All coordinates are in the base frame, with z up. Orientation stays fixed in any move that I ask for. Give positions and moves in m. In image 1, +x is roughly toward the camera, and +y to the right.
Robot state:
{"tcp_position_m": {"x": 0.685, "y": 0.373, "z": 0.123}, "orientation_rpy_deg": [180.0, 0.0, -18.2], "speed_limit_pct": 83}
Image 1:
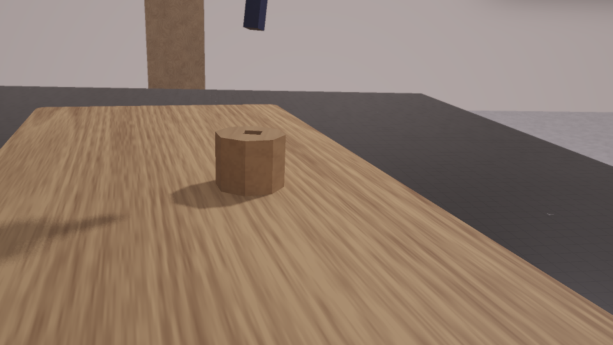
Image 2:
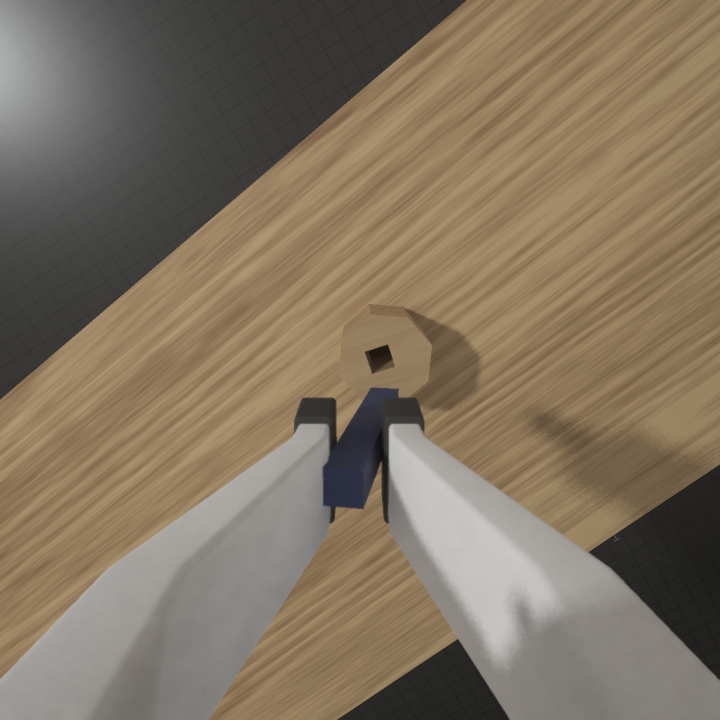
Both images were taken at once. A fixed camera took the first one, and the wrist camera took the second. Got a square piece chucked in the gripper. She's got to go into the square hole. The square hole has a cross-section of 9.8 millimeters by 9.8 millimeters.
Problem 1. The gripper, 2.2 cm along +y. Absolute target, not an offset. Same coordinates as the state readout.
{"x": 0.685, "y": 0.395, "z": 0.123}
